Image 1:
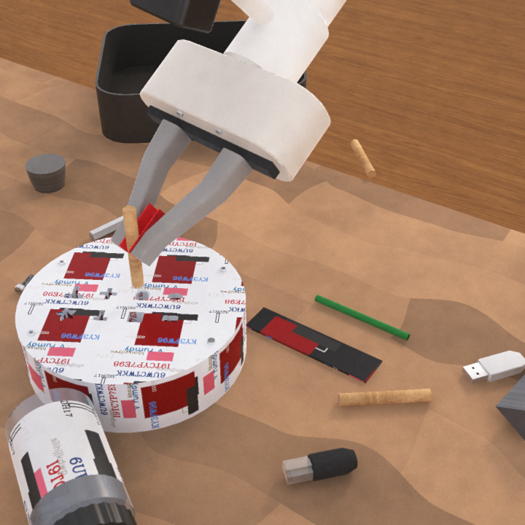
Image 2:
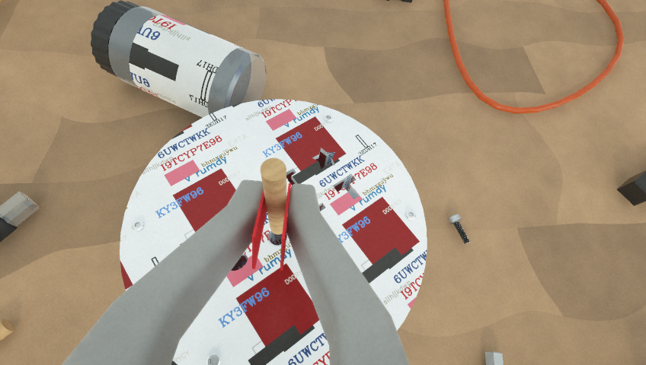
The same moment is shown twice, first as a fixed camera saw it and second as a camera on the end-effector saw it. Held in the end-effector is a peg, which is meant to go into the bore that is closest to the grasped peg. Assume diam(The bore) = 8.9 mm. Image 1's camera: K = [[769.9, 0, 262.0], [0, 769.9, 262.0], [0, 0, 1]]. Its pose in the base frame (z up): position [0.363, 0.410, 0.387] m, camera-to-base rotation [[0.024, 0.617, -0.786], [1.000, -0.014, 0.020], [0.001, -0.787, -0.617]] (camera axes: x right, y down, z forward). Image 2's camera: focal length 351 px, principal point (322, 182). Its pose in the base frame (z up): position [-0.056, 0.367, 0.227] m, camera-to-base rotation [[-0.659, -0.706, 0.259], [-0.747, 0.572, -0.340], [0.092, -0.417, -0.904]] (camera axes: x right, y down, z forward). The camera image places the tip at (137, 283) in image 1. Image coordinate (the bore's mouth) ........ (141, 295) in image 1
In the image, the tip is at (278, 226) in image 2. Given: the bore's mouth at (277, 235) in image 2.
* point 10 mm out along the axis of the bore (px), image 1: (140, 283)
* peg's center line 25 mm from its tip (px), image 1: (134, 252)
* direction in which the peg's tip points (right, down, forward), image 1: [-0.01, 0.79, 0.62]
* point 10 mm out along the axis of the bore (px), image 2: (277, 229)
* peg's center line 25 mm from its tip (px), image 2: (276, 206)
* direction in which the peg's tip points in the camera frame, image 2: [-0.09, 0.41, 0.91]
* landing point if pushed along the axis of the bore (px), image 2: (279, 232)
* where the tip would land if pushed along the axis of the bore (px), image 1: (139, 295)

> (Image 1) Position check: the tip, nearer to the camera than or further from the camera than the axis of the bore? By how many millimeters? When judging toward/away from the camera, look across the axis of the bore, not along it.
0.5 mm nearer

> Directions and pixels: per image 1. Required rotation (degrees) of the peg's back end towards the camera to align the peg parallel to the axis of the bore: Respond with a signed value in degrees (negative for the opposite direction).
0
